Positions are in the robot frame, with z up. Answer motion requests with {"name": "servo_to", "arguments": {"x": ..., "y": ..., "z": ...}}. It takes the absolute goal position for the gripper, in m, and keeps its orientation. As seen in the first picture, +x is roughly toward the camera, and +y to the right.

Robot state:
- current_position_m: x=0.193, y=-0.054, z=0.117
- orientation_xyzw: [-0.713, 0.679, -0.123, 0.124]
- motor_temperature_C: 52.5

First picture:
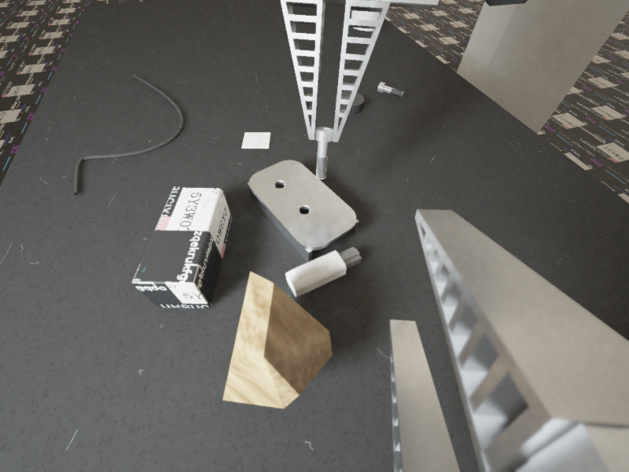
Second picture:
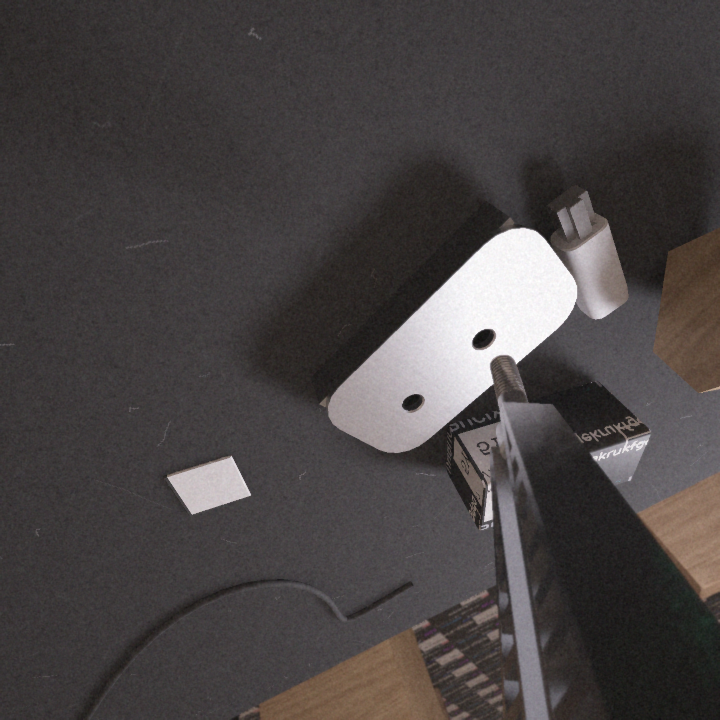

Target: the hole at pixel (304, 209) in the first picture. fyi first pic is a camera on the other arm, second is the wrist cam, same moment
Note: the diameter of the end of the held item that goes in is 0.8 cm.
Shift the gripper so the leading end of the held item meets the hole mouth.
{"name": "servo_to", "arguments": {"x": 0.204, "y": -0.065, "z": 0.090}}
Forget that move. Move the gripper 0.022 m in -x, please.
{"name": "servo_to", "arguments": {"x": 0.171, "y": -0.054, "z": 0.117}}
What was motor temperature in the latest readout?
52.5 C
